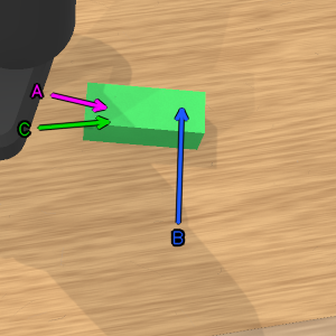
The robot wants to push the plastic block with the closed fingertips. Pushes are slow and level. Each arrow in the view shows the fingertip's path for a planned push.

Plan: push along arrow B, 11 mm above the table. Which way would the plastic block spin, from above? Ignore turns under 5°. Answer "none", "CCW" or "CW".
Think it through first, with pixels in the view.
The push goes from (178, 222) to (181, 110).
In the view, it goes mostly up.
The center of mass is at (143, 116).
The push's line passes right of the center of mass.
Pushing up, right of the center of mass, turns it counterclockwise.
Answer: CCW
